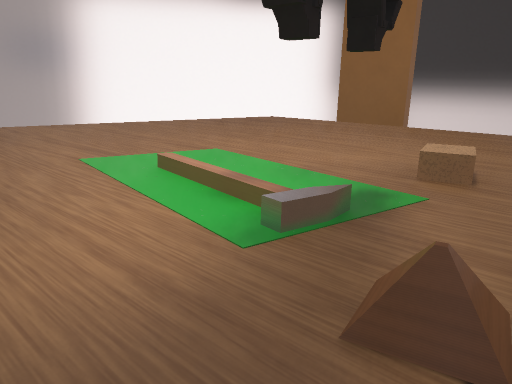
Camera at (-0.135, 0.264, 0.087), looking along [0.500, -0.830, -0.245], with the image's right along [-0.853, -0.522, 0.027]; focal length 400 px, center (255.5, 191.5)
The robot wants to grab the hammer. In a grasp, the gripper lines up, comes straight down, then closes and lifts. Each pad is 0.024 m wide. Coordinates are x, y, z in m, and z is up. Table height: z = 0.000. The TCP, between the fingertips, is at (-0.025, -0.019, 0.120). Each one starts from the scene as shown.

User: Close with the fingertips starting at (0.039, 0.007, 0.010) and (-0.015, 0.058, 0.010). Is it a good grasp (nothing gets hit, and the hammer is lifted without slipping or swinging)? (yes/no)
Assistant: no

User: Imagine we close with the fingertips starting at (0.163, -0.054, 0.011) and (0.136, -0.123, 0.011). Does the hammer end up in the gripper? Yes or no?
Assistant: No

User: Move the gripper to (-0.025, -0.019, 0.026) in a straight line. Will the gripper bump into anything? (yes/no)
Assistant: no

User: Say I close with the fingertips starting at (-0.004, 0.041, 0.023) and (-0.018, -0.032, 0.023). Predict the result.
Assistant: The fingers miss it, and close on air.

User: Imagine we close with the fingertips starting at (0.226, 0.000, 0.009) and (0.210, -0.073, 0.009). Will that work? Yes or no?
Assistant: No

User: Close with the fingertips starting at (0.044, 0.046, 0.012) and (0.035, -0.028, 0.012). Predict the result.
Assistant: It's held firmly, and lifts cleanly.

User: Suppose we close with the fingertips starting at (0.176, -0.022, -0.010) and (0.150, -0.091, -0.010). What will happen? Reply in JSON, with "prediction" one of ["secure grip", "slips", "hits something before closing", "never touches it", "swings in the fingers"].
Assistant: {"prediction": "hits something before closing"}

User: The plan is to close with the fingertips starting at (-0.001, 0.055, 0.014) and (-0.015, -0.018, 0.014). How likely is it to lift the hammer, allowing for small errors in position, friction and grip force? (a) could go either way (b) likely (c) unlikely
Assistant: a
